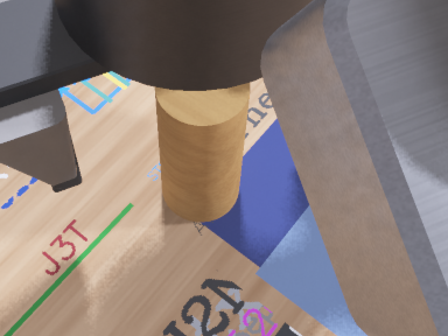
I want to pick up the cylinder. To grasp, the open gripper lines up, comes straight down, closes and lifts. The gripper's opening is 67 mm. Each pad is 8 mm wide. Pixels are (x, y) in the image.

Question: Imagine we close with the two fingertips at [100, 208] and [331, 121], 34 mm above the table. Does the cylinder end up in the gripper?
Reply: Yes
